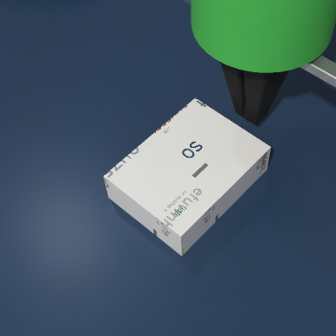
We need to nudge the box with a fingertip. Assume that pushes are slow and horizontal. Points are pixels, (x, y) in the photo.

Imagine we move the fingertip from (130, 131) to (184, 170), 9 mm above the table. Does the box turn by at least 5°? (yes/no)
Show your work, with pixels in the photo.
In the photo, it goes mostly right.
The center of mass is at (188, 172).
The push's line passes through the center of mass.
Pushing right, through the center of mass, slides it with almost no turn.
Answer: no
